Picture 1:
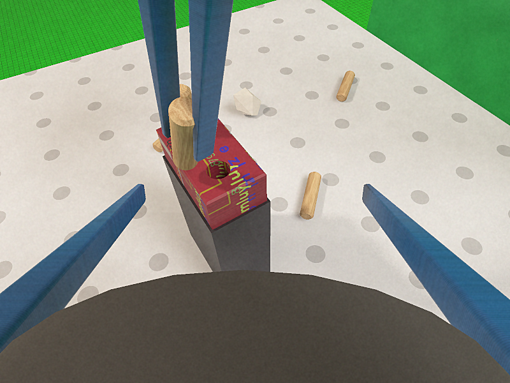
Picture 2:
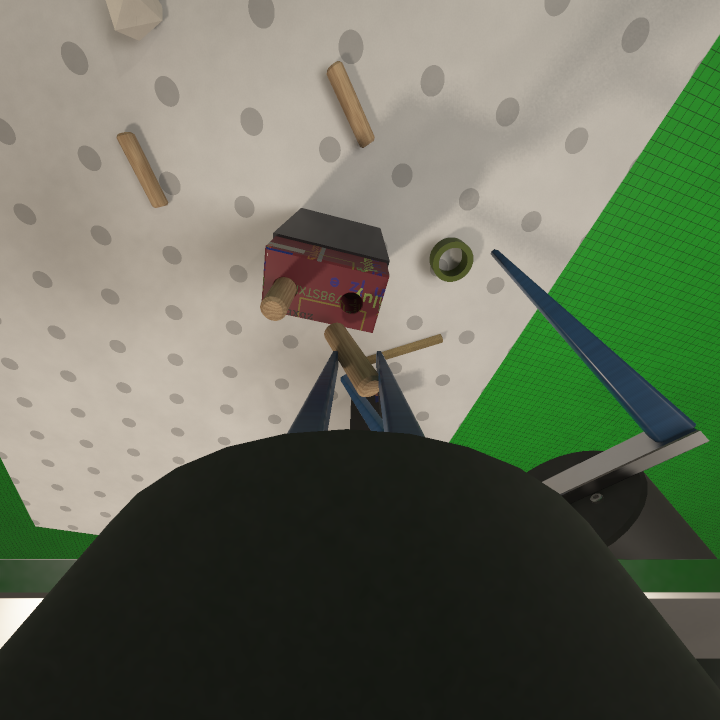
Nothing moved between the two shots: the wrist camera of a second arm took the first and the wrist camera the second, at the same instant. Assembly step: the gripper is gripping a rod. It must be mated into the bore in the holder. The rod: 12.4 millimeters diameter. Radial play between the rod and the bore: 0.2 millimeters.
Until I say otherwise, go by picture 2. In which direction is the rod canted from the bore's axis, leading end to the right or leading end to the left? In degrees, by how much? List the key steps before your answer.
Leading end at [333, 331]
30 mm back along its center line: [354, 362]
If it were straight, that would be at [329, 361]
The difference has a component of 25.2 px to the right
At about 2.1 px/mm, that's 25.2 / 2.1 = 12.0 mm
Its tail end leans asin(12.0 / 30) = 24° that way, so its leading end points to the left
Final answer: Left, 24°
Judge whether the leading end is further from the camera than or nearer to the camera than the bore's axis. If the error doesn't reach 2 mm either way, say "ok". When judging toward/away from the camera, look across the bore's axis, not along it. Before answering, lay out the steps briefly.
Picture 2: leading end at [333, 331], bore at [351, 303]
Picture 1: leading end at [185, 159], bore at [218, 169]
Let g be the gap along the axis, d the offset away from picture 2's camera, and s the offset to the right in picture 2
s ≈ -7.8 mm
In picture 2 it looks 15.6 mm out along the axis: 0.39 g + 0.92 d + 0.05 s = 15.6
In picture 1 it looks 7.5 mm out along the axis: 0.66 g - 0.34 d - 0.67 s = 7.5
Solving: g = 10.2 mm, d = 13.1 mm
Final answer: Further
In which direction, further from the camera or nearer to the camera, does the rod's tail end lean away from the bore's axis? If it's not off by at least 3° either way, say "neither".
neither
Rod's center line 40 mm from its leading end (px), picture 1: [185, 121]
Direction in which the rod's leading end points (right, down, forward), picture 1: [-0.19, 0.28, 0.94]
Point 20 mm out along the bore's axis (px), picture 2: [350, 319]
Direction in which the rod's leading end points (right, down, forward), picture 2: [-0.39, -0.58, 0.72]
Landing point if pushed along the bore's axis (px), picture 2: [335, 322]
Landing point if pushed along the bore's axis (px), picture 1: [189, 172]
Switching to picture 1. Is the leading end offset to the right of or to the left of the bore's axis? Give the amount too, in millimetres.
Left, 15.1 mm
